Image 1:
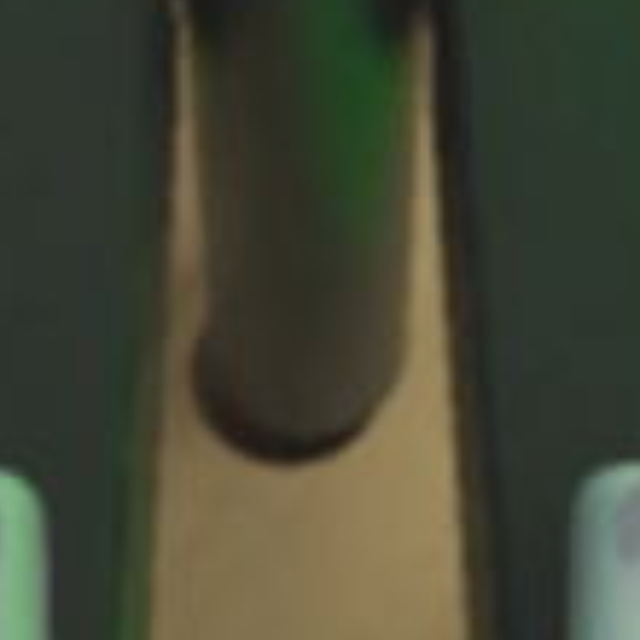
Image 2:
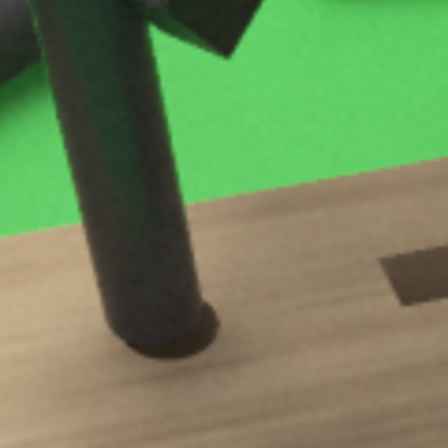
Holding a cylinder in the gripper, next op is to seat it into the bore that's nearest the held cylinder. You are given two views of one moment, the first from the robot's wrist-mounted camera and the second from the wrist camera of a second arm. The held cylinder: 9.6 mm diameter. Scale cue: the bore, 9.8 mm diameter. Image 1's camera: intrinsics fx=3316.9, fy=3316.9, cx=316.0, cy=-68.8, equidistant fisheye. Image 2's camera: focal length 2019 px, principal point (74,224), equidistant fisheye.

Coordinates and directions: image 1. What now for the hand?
Tilt the cylinder's top 5° left and 5° toward the camera, pivoting on its bottom. Shift the cylinder 1 mm left. Then guide it straight in.
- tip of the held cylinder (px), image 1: (310,342)
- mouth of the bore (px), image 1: (288,370)
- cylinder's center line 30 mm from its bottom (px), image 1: (304,63)
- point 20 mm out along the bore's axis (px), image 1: (251,253)
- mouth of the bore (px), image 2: (169,325)
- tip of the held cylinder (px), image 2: (153,308)
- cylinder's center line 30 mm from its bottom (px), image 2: (101,66)
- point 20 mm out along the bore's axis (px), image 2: (165,163)
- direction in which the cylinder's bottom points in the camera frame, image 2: [0.18, 0.72, 0.67]
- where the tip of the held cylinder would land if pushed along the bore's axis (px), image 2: (154,323)
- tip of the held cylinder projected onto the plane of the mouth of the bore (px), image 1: (313,353)

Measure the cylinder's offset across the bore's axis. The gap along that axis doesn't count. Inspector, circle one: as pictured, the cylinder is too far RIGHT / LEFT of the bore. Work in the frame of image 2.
Left

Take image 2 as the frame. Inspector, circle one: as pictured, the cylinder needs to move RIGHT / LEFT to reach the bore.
Right
